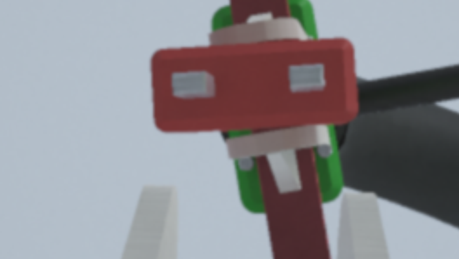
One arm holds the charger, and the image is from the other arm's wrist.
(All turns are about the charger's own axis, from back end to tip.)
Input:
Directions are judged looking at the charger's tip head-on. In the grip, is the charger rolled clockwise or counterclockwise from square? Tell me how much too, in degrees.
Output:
6.3° clockwise
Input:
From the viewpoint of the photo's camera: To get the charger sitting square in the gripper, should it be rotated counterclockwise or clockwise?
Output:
Counterclockwise
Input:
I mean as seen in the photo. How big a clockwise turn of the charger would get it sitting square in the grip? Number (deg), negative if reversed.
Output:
-6.3
